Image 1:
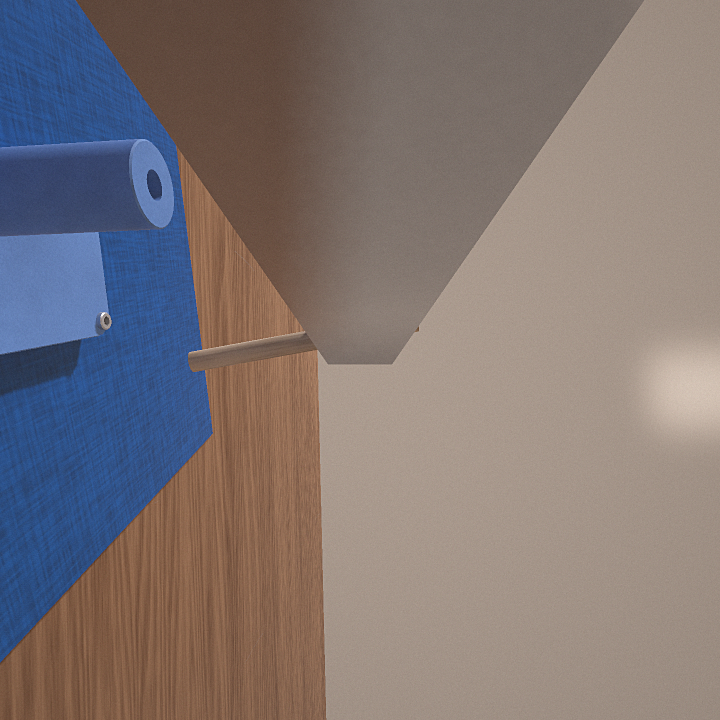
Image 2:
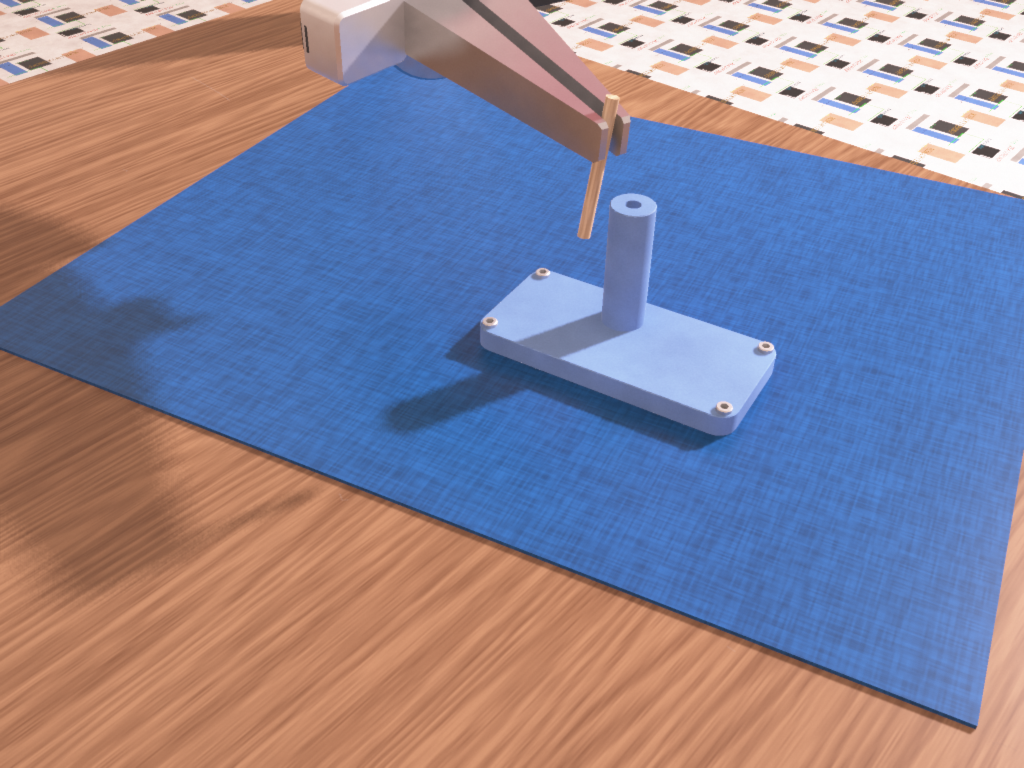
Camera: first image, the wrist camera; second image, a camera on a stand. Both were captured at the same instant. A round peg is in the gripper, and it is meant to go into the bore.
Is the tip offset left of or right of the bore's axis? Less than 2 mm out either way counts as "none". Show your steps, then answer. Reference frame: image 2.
Tip at (583, 236), bore at (633, 204)
Gap along the axis ≈ 5.4 mm
Pushed straight in, it lands at (582, 248)
Its miss has a component of 46.9 px left
Scale that way ≈ 2.53 px/mm
Offset = 46.9 / 2.53 = 18.5 mm
Answer: Left
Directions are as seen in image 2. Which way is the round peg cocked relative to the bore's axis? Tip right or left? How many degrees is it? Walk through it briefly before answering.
Tip at (583, 236)
50 mm back along its center line: (610, 109)
If it were straight, that would be at (590, 112)
The difference has a component of 19.0 px right
At about 2.86 px/mm, that's 19.0 / 2.86 = 6.6 mm
Its back end leans asin(6.6 / 50) = 8° that way, so its tip points left
Answer: Left, 8°
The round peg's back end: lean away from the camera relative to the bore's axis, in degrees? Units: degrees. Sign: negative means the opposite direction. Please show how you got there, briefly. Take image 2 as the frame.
If it were straight, the round peg would be seen about 59° from end-on
It's seen about 65° from end-on
Its back end leans 65 - 59 = 6° farther from the camera, so its tip points closer to the camera
Answer: 6
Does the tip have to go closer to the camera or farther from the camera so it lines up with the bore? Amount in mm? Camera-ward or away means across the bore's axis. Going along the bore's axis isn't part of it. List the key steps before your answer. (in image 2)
Image 2: tip at (583, 236), bore at (633, 204)
Image 1: tip at (192, 362), bore at (154, 185)
Let g be the gap along the axis, d the offset away from image 2's camera, and s the offset to the right in image 2
s ≈ -18.6 mm
In image 2 it looks -13.1 mm out along the axis: 0.87 g + 0.48 d + 0.01 s = -13.1
In image 1 it looks 39.6 mm across the axis (down is positive): -0.98 d - 0.22 s = 39.6
Solving: g = 5.1 mm, d = -36.2 mm
Answer: Farther, 36.2 mm
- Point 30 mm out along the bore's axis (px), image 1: (284, 178)
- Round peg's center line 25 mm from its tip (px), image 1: (294, 343)
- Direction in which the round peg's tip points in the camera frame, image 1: [-0.98, 0.18, 0.02]
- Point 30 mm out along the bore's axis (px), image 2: (639, 136)
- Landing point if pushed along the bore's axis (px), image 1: (170, 362)
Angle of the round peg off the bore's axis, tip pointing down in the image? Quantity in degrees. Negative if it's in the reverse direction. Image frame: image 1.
8
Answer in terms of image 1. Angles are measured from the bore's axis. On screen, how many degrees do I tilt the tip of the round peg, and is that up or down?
8°, up
